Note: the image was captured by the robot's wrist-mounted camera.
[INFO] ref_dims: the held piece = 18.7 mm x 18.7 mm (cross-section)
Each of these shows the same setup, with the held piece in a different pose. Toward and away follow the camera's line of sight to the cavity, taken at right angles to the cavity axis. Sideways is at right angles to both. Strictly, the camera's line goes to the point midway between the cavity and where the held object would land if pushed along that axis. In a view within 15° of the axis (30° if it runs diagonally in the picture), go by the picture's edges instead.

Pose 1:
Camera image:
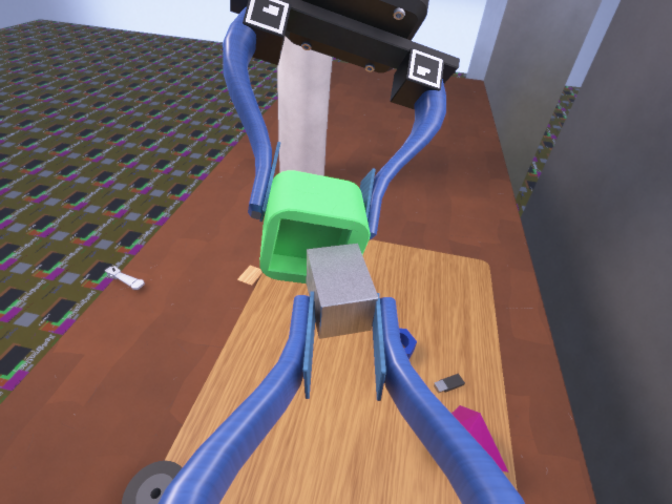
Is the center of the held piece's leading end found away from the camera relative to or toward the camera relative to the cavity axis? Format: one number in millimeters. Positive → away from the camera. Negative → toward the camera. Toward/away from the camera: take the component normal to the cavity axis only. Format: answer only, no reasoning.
2.6
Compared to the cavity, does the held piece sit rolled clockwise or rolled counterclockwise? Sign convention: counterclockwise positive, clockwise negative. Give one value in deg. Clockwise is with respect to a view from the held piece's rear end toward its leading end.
12
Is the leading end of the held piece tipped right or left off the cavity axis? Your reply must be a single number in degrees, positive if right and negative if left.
-9
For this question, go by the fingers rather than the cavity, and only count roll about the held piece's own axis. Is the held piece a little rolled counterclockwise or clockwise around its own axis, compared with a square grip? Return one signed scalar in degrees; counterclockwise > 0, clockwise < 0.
-3
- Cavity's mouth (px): (308, 251)
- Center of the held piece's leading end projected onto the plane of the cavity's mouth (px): (330, 254)

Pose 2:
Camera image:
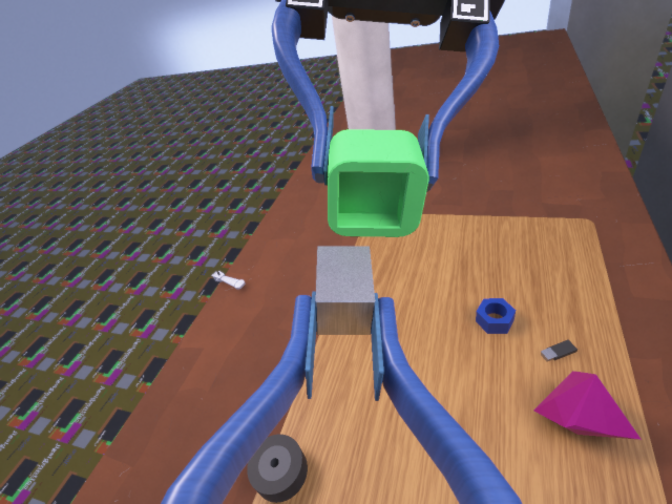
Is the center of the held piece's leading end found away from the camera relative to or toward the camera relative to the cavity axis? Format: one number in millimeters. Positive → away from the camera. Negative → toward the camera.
12.3
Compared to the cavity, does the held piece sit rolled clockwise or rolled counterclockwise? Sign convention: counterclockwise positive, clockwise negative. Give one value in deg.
0
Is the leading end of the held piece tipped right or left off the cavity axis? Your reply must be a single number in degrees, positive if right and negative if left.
-1
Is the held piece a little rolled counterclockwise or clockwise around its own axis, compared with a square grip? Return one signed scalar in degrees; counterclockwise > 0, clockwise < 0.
0
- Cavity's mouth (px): (371, 201)
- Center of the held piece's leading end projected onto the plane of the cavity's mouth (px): (342, 227)

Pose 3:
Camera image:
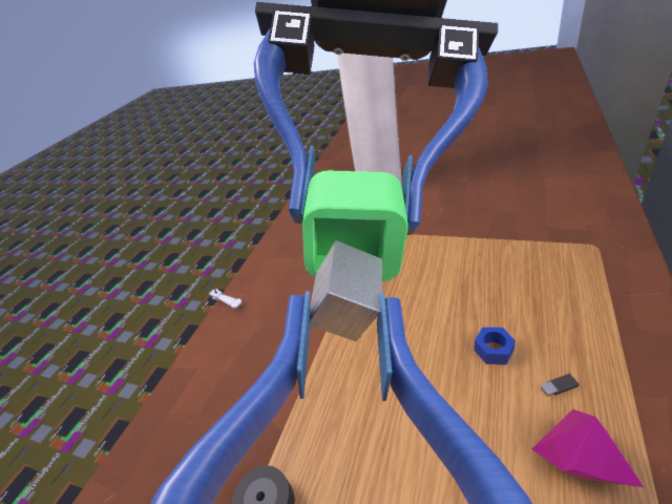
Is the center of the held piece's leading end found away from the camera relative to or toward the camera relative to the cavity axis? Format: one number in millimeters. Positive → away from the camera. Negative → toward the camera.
5.6
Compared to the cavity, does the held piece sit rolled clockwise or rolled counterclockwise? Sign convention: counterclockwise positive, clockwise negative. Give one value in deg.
-23
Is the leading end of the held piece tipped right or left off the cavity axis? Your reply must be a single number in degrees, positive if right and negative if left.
3
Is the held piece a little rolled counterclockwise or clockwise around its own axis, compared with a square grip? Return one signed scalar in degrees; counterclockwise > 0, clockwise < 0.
-23
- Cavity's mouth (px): (348, 247)
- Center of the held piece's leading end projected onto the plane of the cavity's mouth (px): (348, 258)

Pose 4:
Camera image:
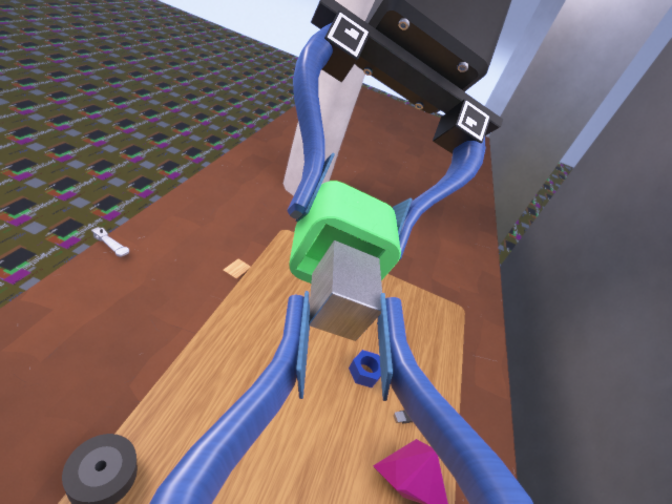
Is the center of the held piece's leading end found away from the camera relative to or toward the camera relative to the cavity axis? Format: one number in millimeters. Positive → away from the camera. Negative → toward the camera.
-3.7
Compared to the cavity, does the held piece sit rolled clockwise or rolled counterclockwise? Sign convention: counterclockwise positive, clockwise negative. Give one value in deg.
1
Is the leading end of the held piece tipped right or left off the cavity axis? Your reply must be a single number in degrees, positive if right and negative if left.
0
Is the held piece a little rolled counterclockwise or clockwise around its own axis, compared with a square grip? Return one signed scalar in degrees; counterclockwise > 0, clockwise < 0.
-26
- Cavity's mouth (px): (339, 259)
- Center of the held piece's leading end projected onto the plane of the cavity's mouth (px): (345, 252)

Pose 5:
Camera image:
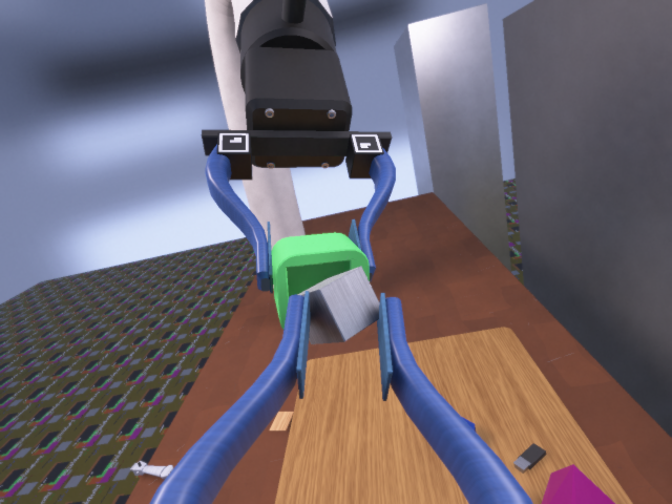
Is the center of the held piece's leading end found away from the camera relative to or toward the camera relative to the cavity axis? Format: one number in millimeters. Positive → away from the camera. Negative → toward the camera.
1.4
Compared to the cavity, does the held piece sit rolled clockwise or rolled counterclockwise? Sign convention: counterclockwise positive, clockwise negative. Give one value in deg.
16
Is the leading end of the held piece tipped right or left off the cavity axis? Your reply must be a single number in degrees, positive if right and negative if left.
-27
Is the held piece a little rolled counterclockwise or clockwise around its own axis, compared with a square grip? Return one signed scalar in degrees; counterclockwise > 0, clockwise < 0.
32
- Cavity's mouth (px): (320, 294)
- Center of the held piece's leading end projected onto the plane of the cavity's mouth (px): (314, 300)
